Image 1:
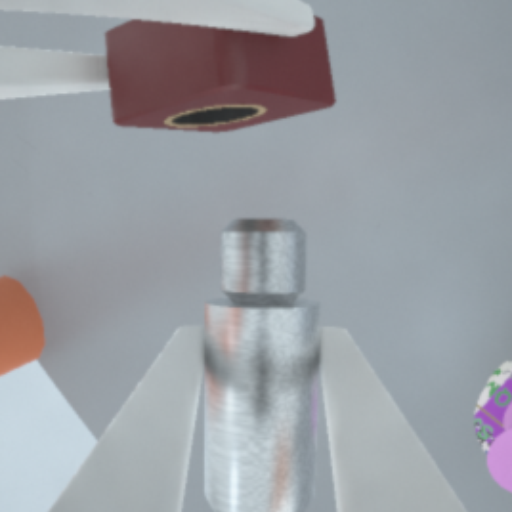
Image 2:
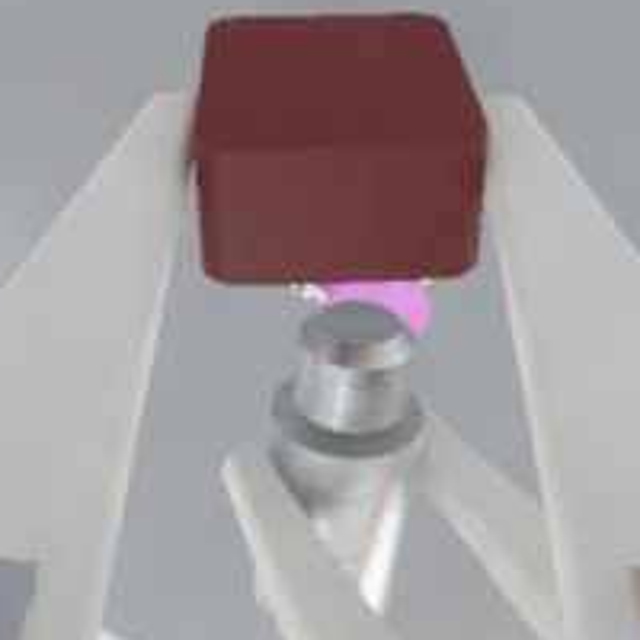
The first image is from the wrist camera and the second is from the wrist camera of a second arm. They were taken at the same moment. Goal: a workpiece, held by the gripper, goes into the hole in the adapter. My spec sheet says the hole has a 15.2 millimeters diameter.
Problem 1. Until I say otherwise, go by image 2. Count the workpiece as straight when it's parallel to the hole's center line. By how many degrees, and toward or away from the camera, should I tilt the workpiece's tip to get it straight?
6 degrees, toward the camera.

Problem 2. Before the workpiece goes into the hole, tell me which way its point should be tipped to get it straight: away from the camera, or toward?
Toward

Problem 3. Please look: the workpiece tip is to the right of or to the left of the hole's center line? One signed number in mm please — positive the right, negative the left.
5.0

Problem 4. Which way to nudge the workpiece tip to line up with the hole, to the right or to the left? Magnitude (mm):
left, 5.0 mm

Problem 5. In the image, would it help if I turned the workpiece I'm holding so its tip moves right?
No

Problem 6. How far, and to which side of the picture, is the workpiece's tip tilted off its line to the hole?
6° to the right

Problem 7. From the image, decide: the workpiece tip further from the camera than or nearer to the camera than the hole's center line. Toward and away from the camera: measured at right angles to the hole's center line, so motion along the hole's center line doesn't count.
further

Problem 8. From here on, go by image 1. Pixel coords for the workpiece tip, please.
(263, 219)

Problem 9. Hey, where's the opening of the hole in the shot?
(215, 116)

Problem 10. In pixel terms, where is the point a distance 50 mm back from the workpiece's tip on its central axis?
(259, 500)

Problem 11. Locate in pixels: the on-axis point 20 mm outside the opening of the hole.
(229, 231)

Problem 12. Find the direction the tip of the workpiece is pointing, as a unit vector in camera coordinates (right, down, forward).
[0.01, -1.00, 0.03]

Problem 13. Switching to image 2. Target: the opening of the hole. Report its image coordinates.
(316, 208)

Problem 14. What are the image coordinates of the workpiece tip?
(359, 321)

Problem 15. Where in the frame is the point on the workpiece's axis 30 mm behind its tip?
(335, 500)

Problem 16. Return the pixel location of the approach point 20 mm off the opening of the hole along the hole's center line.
(317, 346)

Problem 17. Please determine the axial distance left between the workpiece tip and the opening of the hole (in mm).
18.7 mm

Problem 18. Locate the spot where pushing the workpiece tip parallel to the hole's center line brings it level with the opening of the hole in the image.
(362, 193)

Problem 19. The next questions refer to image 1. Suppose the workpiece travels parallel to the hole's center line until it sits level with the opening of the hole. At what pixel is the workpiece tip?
(249, 111)

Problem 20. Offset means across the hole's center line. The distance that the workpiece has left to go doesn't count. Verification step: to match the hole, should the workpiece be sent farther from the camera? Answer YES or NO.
YES

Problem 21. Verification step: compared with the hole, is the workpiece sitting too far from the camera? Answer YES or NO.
NO
